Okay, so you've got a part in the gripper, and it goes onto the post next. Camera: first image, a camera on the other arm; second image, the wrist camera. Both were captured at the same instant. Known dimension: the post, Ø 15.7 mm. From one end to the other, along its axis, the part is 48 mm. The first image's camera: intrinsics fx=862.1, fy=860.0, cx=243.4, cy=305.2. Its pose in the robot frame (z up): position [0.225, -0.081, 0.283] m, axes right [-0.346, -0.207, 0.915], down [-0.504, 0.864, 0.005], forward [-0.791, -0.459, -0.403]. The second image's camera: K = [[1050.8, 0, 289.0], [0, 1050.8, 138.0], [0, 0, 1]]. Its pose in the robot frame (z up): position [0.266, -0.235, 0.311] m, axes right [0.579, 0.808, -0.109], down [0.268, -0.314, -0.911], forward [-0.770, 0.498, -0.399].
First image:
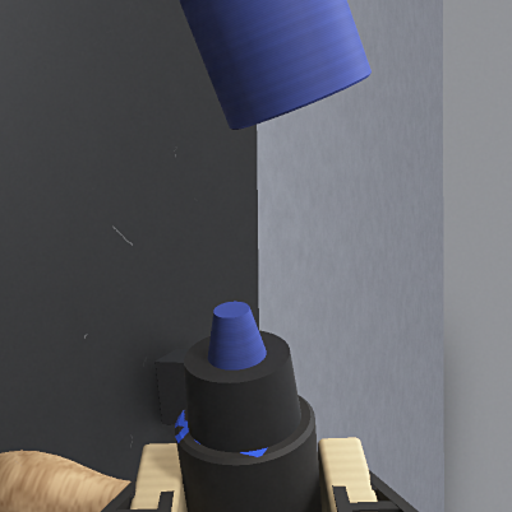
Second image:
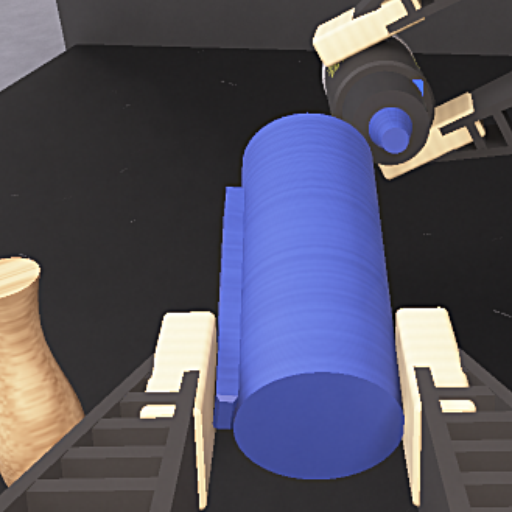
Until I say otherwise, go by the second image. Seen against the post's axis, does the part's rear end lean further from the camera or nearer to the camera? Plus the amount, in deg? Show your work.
Leading end at (307, 164)
30 mm back along its center line: (314, 313)
If it were straight, that would be at (318, 248)
The difference has a component of 67.4 px further from the camera
At about 7.28 px/mm, that's 67.4 / 7.28 = 9.3 mm
Its rear end leans asin(9.3 / 30) = 18° that way, so its leading end points nearer to the camera
Answer: further, 18°

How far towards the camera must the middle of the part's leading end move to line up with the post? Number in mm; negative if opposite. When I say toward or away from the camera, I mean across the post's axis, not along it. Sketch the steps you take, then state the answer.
The second image: leading end at (307, 164), post at (395, 140)
The first image: leading end at (300, 102), post at (231, 309)
Let g be the gap along the axis, d the offset away from the second image's camera, and s the offset to the right in the second image
s ≈ -14.5 mm
In the second image it looks -1.3 mm out along the axis: 0.34 g + 0.93 d + 0.11 s = -1.3
In the first image it looks 25.7 mm out along the axis: 0.9 g + 0.12 d - 0.43 s = 25.7
Solving: g = 22.7 mm, d = -8.0 mm
Answer: -8.0

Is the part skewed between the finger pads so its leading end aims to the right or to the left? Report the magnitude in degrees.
left, 1°

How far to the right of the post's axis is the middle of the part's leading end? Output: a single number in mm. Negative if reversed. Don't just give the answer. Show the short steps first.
Leading end at (307, 164), post at (395, 140)
Gap along the axis ≈ 22.9 mm
Pushed straight on, it lands at (301, 118)
Its miss has a component of 85.0 px to the left
Scale that way ≈ 5.87 px/mm
Offset = 85.0 / 5.87 = 14.5 mm
Answer: -14.5

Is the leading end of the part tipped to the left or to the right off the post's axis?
right

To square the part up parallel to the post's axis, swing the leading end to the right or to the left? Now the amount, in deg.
left, 6°

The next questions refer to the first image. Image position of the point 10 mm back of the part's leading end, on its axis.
(272, 26)

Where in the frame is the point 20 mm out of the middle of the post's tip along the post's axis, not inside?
(214, 159)

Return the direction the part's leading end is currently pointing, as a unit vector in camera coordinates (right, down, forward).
[0.37, 0.89, 0.26]

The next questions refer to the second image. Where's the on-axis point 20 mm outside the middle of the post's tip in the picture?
(411, 182)

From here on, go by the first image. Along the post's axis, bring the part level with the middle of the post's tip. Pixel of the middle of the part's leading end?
(311, 263)

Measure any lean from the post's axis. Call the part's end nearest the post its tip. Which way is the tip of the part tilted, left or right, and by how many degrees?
Right, 16 degrees

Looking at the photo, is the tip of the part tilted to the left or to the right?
To the right.

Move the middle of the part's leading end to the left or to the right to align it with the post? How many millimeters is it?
left, 11.2 mm

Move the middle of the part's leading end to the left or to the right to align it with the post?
left
